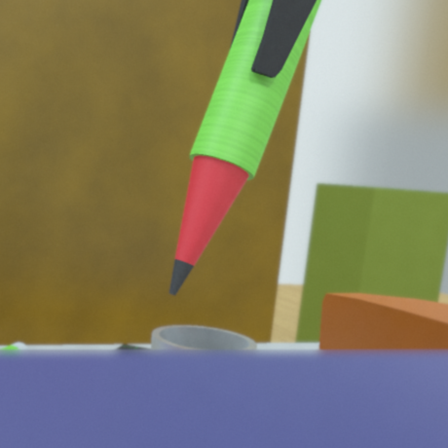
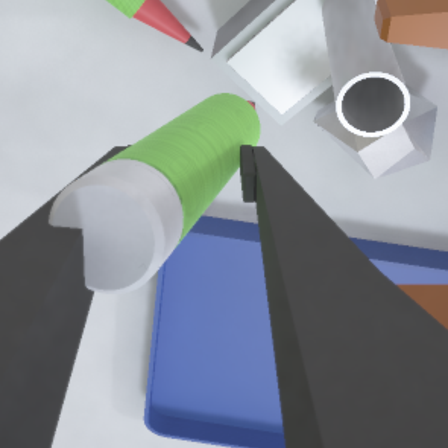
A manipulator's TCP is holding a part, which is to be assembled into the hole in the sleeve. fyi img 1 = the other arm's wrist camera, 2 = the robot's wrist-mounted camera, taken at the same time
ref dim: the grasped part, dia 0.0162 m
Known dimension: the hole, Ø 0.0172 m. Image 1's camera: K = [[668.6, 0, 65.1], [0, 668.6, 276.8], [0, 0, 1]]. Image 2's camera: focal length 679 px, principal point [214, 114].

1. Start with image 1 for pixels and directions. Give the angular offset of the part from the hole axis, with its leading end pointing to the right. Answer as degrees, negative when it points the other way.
-15

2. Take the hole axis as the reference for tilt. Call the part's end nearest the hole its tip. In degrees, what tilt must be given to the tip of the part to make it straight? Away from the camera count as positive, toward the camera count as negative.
+13°

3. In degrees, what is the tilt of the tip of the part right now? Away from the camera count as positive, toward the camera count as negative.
-13°

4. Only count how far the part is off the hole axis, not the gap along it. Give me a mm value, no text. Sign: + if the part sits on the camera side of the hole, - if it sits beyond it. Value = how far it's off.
-32.3

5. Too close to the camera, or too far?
Too far.
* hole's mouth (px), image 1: [203, 338]
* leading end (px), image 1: [172, 294]
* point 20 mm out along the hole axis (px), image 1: [215, 235]
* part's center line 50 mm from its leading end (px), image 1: [246, 101]
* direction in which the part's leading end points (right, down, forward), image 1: [-0.36, 0.93, 0.00]
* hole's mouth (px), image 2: [373, 105]
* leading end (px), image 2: [252, 104]
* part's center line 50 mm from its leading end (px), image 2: [207, 144]
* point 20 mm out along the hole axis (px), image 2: [382, 142]
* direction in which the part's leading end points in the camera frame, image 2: [0.24, -0.18, 0.95]
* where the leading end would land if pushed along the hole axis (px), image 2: [252, 101]
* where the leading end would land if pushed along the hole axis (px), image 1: [171, 302]
